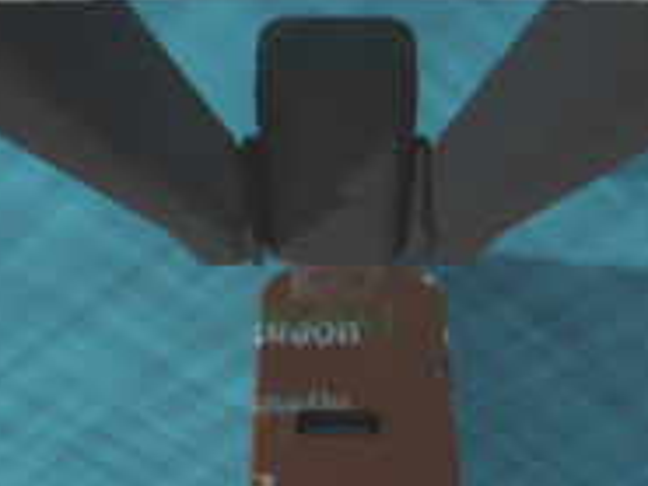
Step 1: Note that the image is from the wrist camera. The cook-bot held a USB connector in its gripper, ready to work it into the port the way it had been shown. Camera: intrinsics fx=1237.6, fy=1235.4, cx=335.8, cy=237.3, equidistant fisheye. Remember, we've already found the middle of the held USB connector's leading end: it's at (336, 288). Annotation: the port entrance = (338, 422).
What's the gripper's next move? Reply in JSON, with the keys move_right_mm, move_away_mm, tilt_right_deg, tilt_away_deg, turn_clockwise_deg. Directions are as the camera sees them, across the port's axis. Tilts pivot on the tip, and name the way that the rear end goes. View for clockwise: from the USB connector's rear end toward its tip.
{"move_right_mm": 0.3, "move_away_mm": -7.1, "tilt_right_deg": 0, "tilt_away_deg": 8, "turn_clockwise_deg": 0}
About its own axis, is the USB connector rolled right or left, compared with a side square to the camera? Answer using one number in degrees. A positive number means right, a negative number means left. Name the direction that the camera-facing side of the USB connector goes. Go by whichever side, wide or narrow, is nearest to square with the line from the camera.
+0.1
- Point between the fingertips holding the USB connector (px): (336, 219)
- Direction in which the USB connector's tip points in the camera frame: [0.00, 0.62, 0.79]
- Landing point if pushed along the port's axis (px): (336, 386)
